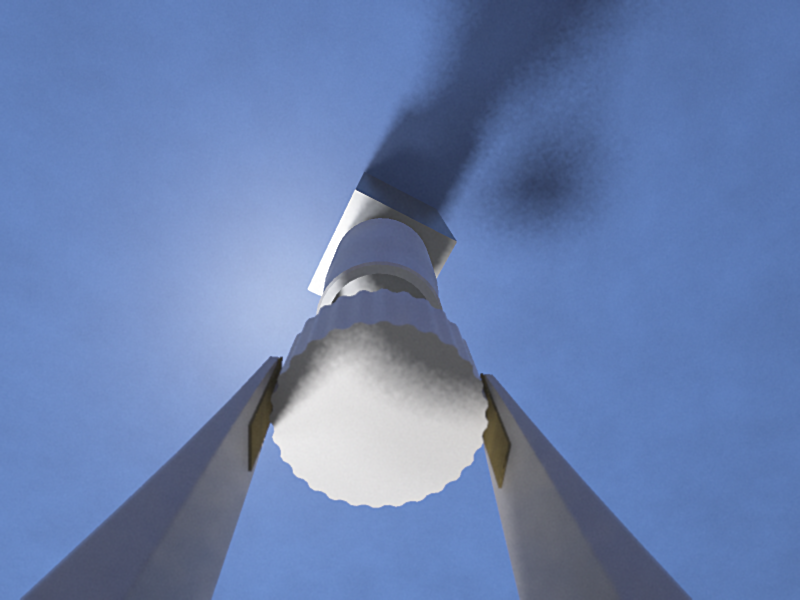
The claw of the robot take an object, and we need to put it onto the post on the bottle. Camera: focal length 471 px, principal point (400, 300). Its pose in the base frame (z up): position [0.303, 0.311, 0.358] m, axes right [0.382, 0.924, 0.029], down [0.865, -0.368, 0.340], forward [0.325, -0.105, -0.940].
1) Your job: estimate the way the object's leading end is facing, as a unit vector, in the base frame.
[0.00, 0.00, -1.00]
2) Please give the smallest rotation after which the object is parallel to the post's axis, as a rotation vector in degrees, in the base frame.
[0, 0, 0]
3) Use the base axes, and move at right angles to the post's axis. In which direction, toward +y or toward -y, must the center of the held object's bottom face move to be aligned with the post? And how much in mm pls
0 mm
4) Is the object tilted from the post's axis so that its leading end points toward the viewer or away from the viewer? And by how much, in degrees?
0.0°
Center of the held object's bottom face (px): (380, 375)
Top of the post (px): (380, 324)
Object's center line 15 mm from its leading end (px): (379, 403)
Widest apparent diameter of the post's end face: 123 px
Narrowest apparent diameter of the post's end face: 113 px
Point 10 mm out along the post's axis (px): (379, 334)
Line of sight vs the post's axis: 22.8°
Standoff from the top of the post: 40 mm
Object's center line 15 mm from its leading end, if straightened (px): (379, 403)
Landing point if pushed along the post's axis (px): (381, 324)
